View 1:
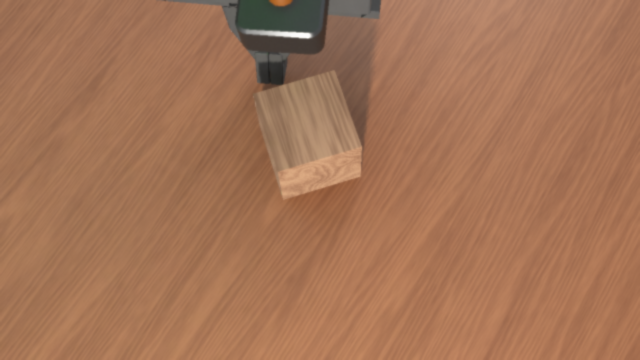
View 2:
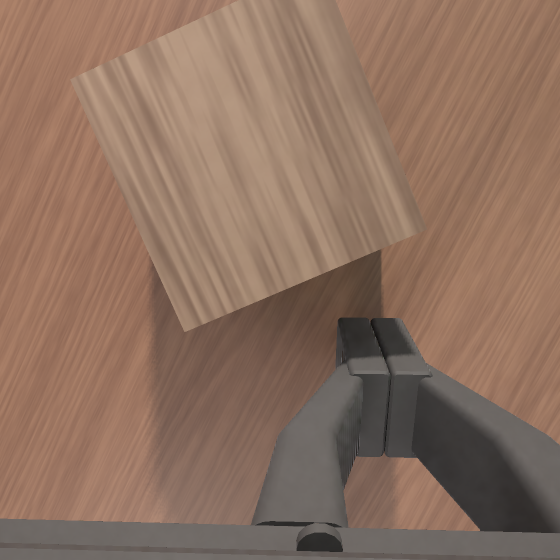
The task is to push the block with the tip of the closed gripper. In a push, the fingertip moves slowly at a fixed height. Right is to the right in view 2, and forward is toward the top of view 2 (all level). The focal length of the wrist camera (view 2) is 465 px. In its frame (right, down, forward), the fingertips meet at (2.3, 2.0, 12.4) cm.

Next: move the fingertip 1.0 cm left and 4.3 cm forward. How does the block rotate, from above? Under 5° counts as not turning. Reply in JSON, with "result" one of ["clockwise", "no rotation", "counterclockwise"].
{"result": "counterclockwise"}

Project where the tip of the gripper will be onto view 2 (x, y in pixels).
(333, 190)

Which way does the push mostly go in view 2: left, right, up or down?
up

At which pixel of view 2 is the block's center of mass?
(258, 171)
